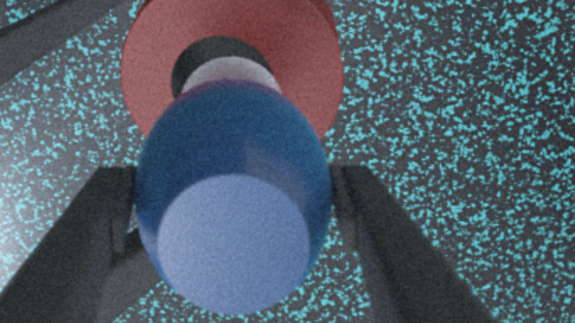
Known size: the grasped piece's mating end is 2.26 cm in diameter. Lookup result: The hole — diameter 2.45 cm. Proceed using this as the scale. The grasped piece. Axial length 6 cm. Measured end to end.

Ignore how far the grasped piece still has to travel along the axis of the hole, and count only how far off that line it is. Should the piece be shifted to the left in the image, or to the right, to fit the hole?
It should be shifted to the left.
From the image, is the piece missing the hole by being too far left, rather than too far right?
No
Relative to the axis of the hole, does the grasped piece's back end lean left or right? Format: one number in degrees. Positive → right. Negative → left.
3.2
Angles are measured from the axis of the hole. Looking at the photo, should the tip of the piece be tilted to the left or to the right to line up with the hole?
To the right.
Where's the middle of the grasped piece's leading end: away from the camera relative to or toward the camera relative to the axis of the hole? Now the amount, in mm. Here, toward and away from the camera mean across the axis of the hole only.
1.5 mm toward
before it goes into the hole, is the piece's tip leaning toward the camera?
no
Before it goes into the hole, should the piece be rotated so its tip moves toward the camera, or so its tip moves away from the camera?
It should be rotated so its tip moves toward the camera.
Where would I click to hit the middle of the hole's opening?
[221, 84]
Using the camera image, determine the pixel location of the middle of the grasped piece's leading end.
[231, 104]
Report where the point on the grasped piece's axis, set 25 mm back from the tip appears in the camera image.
[232, 150]
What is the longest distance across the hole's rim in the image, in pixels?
104
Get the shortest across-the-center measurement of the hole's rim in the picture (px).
95
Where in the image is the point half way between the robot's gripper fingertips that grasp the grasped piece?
[232, 177]
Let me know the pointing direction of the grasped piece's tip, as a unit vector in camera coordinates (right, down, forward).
[0.04, -0.18, 0.98]
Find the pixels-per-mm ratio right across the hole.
4.3
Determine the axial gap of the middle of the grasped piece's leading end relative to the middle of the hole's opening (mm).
13.2
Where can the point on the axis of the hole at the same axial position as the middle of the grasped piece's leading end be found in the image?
[217, 108]
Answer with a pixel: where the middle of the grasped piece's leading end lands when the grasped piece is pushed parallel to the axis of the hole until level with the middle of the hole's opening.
[235, 80]
